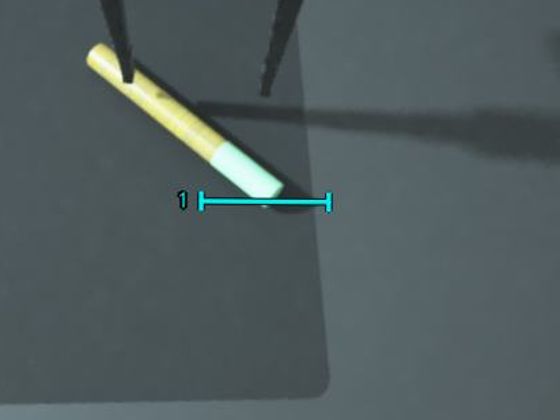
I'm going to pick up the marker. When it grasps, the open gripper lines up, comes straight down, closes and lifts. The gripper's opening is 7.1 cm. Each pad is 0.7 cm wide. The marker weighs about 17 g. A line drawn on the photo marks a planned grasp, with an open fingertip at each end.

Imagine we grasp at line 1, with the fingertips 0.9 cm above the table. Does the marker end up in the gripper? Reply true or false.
false
